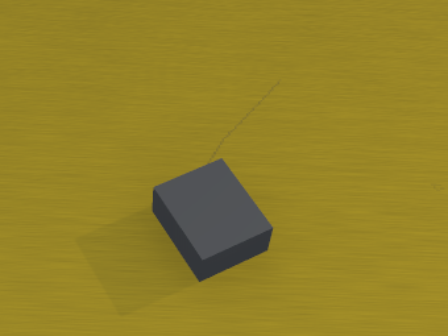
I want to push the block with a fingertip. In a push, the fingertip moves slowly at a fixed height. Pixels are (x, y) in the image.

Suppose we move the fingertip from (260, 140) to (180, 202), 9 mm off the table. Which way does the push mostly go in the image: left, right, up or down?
left

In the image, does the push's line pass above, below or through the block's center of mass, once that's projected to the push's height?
Above it

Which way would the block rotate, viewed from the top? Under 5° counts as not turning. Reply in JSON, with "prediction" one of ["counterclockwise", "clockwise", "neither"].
{"prediction": "counterclockwise"}
